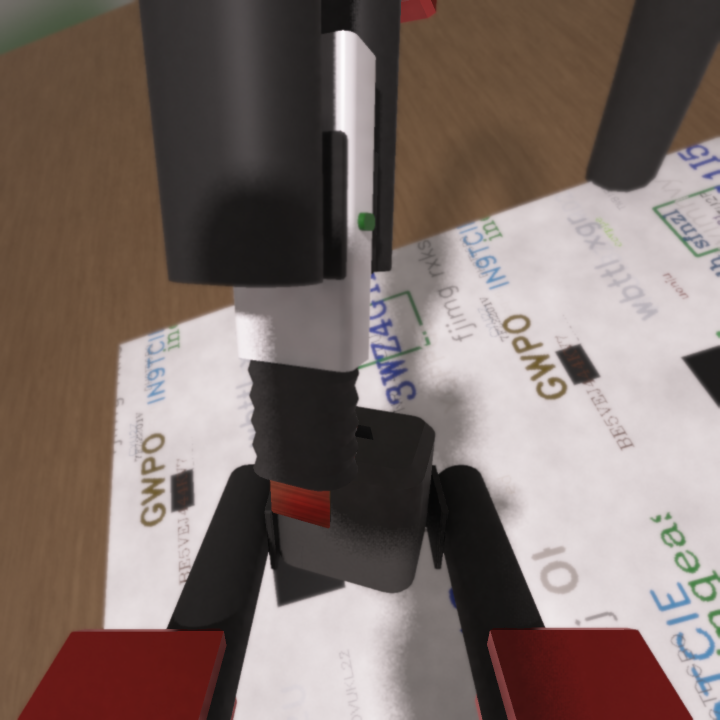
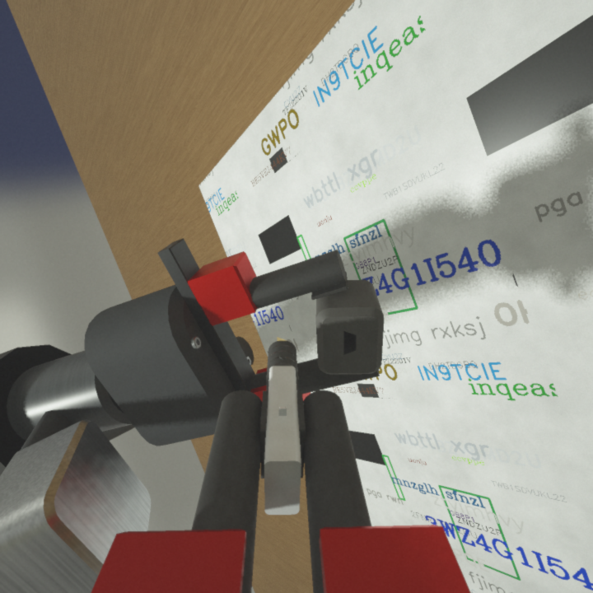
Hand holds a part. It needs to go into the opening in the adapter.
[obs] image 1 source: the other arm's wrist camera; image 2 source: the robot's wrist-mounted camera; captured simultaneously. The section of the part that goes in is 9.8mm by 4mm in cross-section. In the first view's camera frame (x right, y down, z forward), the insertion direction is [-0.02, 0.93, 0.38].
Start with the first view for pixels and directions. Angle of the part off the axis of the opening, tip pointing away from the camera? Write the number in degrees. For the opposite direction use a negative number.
-6

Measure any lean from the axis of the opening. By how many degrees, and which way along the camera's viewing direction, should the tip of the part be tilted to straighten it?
6° away from the camera

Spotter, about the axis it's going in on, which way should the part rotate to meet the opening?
Counterclockwise

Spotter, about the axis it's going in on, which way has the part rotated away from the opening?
Clockwise

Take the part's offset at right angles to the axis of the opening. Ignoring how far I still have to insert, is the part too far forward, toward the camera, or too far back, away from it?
It's too far forward.

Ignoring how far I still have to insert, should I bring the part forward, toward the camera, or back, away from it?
I should bring it back.
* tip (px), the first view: [306, 513]
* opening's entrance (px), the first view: [351, 429]
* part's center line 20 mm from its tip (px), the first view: [303, 388]
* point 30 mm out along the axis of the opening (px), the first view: [354, 285]
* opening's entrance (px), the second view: [350, 343]
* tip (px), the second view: [282, 347]
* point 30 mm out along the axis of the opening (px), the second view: [357, 399]
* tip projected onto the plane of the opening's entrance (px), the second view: [282, 346]
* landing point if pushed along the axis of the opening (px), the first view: [306, 515]
